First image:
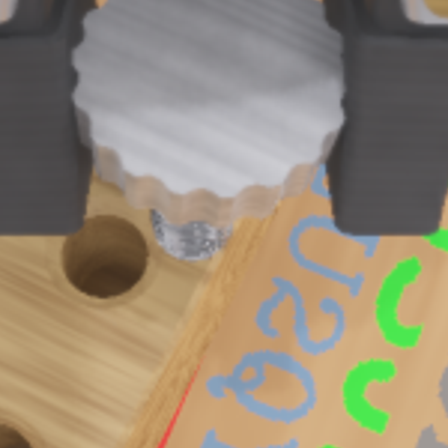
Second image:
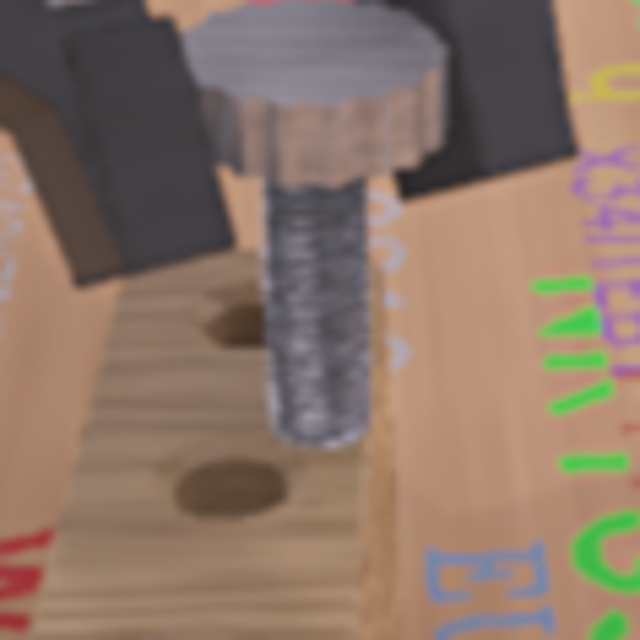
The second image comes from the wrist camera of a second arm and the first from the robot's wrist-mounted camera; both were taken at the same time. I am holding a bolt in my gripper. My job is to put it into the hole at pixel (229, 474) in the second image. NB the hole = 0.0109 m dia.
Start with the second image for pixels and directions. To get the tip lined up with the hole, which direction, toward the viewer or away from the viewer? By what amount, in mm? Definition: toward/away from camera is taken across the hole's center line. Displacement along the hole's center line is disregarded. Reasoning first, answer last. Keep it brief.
The second image: tip at [320, 424], hole at [229, 474]
The first image: tip at [191, 223], hole at [103, 251]
Let g be the gap along the axis, d the offset away from the second image's camera, and s the offset to the right in the second image
s ≈ 9.0 mm
In the second image it looks 4.0 mm out along the axis: 0.82 g + 0.57 d - 0.01 s = 4.0
In the first image it looks 11.3 mm across the axis (right is positive): 0.57 d + 0.82 s = 11.3
Solving: g = 0.2 mm, d = 6.9 mm
=> Toward, 6.9 mm
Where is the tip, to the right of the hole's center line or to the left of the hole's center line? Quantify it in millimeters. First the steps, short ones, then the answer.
Tip at [320, 424], hole at [229, 474]
Gap along the axis ≈ 0.3 mm
Pushed straight in, it lands at [321, 426]
Its miss has a component of 94.8 px to the right
Scale that way ≈ 10.57 px/mm
Offset = 94.8 / 10.57 = 9.0 mm
=> Right, 9.0 mm
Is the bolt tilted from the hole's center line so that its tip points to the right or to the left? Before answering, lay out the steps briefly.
Tip at [320, 424]
30 mm back along its center line: [313, 147]
If it were straight, that would be at [301, 149]
The difference has a component of 11.8 px to the right
At about 11.18 px/mm, that's 11.8 / 11.18 = 1.1 mm
Its top leans asin(1.1 / 30) = 2° that way, so its tip points to the left
=> Left
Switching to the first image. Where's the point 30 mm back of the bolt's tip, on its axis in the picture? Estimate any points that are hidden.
[205, 116]
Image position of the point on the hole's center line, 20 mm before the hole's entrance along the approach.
[88, 190]
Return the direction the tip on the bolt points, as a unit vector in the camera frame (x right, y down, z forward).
[-0.06, 0.21, 0.98]
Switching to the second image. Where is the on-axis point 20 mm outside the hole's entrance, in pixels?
[212, 292]
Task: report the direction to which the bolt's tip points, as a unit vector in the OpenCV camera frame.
[-0.04, 0.85, 0.53]
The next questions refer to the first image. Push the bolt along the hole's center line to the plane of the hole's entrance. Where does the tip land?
[191, 224]
